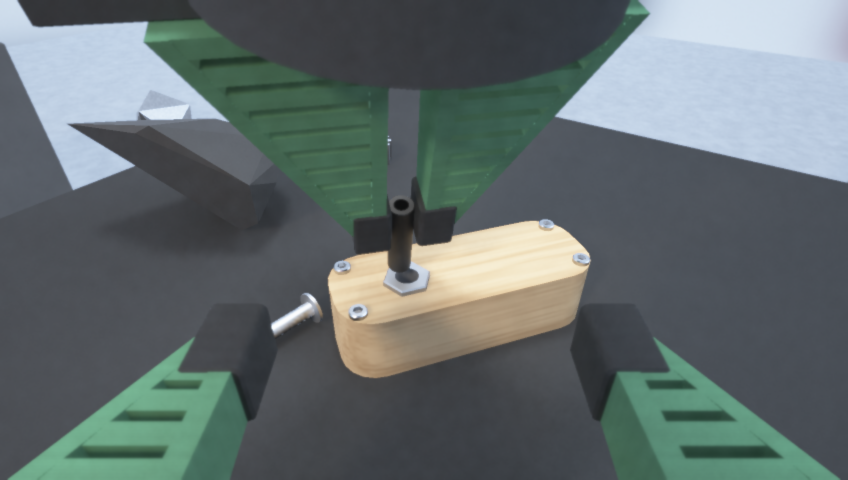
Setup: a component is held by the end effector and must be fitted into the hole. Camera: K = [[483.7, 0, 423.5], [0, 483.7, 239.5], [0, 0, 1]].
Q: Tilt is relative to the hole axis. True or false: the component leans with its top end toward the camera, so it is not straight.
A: True
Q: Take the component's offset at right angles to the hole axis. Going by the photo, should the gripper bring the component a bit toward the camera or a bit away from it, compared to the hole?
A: A bit toward the camera, 2.6 mm.
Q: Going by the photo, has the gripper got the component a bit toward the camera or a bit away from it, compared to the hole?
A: A bit away from the camera, 2.6 mm.
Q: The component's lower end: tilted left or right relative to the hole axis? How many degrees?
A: 2.1° left
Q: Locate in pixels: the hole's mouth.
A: (406, 275)
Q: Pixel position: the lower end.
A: (399, 263)
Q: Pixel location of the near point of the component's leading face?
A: (399, 272)
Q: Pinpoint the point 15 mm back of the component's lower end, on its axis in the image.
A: (400, 232)
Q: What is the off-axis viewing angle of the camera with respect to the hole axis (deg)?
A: 50.2
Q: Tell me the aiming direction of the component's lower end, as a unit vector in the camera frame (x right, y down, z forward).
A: [-0.06, 0.60, 0.79]
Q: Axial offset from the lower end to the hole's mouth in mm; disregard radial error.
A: 2.8 mm
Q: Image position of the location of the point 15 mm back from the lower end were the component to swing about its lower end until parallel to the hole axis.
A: (398, 221)
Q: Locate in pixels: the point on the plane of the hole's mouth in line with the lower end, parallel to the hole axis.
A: (399, 270)
